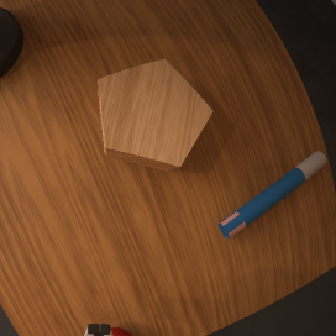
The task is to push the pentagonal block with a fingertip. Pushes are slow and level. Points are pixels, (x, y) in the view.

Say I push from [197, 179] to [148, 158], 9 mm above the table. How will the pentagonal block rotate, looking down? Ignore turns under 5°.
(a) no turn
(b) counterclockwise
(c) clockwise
c

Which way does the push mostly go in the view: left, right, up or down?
left
